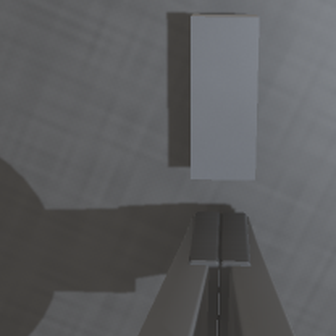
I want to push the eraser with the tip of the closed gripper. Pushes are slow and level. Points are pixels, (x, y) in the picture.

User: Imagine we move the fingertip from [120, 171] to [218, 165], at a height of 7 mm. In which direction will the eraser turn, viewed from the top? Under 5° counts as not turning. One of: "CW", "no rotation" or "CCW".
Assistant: CCW
